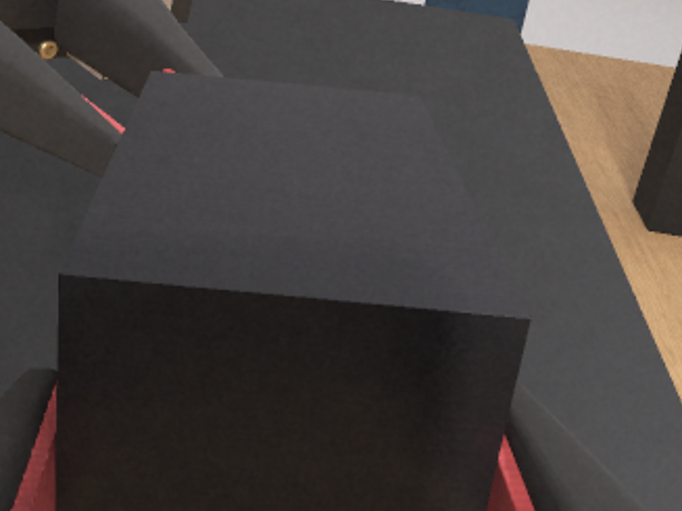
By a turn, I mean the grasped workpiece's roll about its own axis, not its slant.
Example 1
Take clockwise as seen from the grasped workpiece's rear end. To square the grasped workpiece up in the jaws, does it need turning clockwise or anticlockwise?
Anticlockwise
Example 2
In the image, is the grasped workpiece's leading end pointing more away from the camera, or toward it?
Away
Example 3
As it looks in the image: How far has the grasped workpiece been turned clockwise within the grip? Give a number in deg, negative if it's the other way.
4
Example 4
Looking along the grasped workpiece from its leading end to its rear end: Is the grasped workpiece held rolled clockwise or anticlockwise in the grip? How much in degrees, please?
4° anticlockwise
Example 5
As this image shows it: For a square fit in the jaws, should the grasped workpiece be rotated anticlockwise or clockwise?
Anticlockwise
